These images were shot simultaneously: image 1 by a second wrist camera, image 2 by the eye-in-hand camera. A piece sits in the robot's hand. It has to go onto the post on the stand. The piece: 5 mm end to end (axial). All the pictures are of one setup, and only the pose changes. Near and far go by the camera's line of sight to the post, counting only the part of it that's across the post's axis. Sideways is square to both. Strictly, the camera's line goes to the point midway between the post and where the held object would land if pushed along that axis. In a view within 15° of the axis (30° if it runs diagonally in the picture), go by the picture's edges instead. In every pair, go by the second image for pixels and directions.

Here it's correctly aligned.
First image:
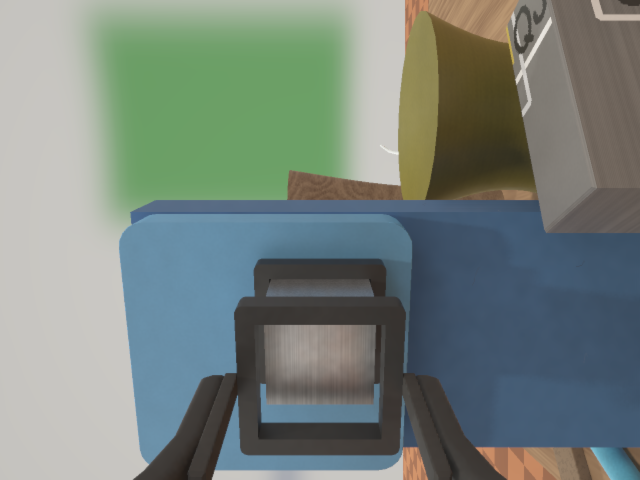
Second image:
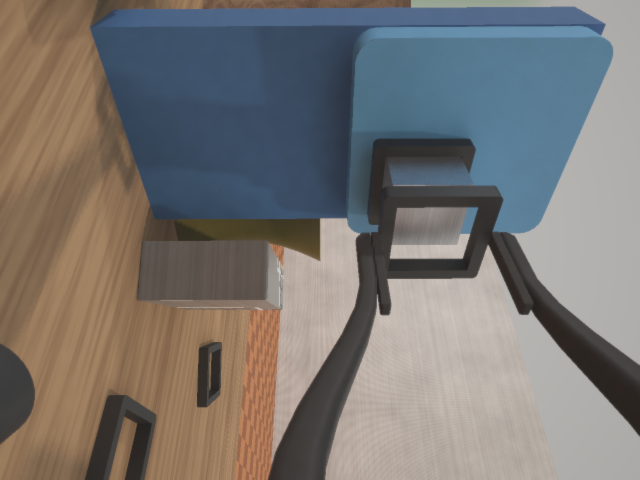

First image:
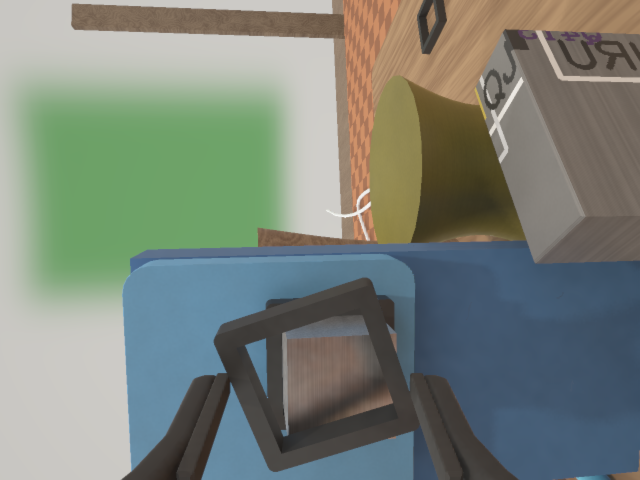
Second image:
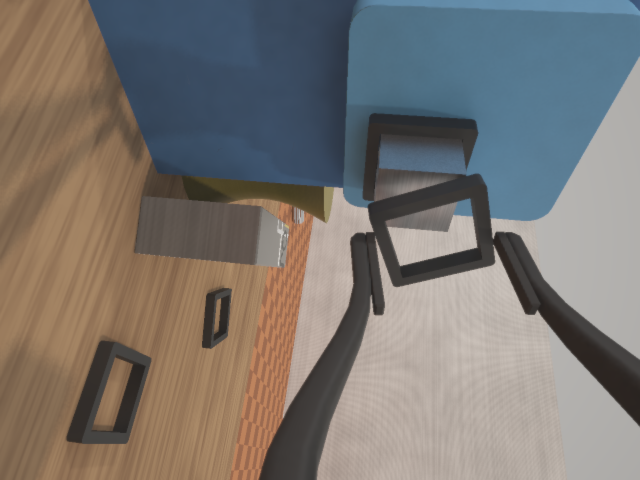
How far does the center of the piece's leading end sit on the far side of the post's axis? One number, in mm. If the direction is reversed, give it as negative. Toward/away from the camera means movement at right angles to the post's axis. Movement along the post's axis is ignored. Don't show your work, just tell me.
7.2

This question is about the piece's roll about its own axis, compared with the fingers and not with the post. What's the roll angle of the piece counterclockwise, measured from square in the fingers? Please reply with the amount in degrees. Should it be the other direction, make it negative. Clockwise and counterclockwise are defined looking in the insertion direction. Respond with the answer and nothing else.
19

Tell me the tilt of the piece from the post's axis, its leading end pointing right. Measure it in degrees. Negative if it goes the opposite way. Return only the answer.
-9

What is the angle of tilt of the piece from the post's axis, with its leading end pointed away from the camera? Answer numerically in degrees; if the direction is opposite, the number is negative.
7
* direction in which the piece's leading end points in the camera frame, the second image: [0.00, -0.66, 0.75]
